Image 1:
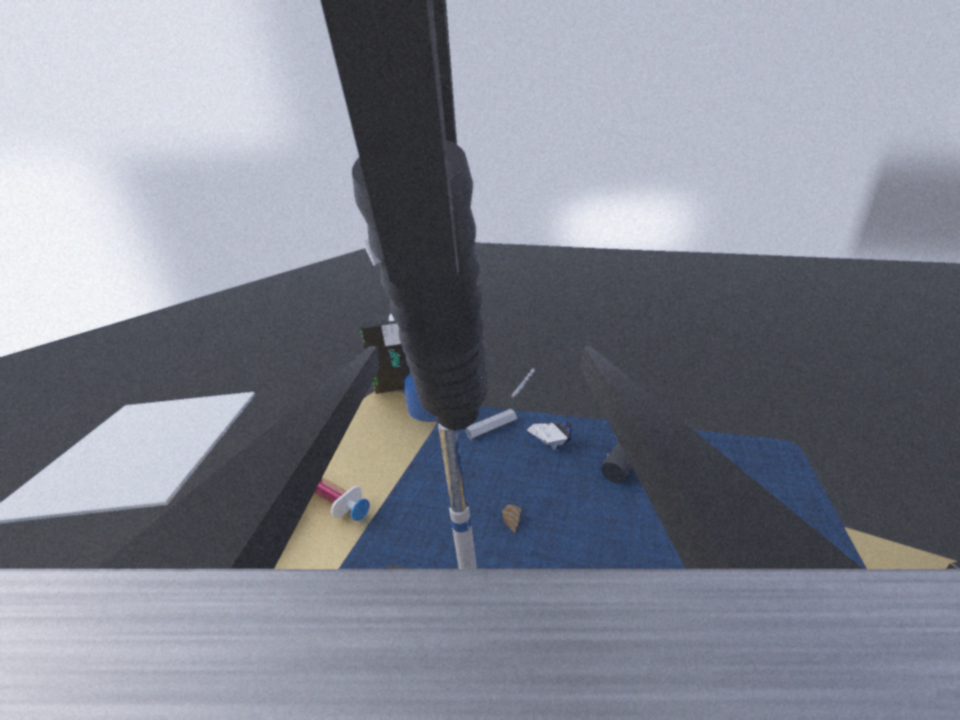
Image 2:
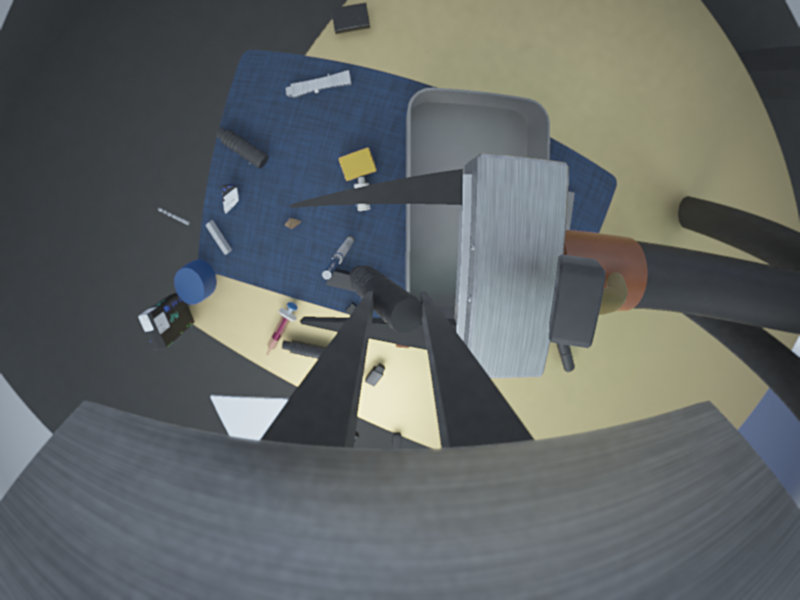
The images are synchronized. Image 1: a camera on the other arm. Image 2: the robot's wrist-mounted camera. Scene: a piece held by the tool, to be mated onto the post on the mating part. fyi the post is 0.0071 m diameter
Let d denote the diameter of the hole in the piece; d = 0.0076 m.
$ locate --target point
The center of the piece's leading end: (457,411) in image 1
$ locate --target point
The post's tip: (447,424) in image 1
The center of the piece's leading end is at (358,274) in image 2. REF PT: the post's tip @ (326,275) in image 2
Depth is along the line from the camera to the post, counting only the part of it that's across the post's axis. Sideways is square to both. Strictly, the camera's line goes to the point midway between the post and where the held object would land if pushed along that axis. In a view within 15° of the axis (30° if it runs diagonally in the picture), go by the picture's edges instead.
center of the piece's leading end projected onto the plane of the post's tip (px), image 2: (362,264)
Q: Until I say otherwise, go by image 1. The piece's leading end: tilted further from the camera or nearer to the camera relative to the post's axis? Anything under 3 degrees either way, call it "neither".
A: further
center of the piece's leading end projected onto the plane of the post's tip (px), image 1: (465,473)
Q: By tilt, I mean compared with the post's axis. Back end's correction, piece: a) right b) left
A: a
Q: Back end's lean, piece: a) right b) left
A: b
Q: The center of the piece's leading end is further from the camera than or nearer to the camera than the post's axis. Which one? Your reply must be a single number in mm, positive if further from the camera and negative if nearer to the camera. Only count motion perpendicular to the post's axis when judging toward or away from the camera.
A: -30.1
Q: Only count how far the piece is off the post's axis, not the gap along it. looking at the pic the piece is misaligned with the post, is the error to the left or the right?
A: to the right
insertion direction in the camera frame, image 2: [0.00, -0.39, 0.92]
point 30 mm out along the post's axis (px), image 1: (437,357)
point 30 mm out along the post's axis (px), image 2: (318,288)
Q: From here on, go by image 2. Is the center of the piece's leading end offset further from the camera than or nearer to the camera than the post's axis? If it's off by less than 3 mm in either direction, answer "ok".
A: nearer
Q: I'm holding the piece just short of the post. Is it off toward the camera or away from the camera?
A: It's off toward the camera.
